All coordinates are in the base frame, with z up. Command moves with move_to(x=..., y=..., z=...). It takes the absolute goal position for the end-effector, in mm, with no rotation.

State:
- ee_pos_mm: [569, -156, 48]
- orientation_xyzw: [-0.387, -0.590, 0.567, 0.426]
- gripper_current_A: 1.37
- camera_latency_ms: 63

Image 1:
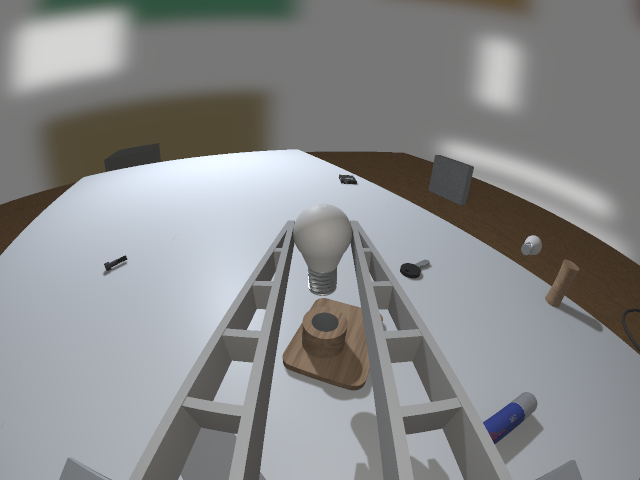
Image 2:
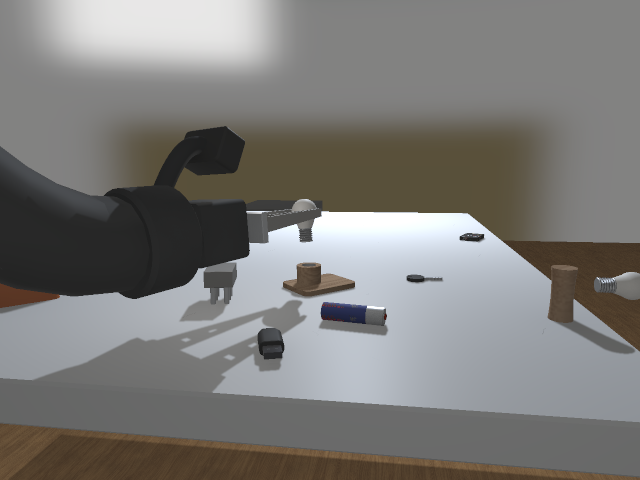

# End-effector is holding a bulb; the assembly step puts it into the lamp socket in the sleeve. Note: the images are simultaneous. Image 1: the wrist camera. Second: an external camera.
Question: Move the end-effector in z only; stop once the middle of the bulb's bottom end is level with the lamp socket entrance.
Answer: move_to(x=569, y=-156, z=24)
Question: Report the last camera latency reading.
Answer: 63 ms
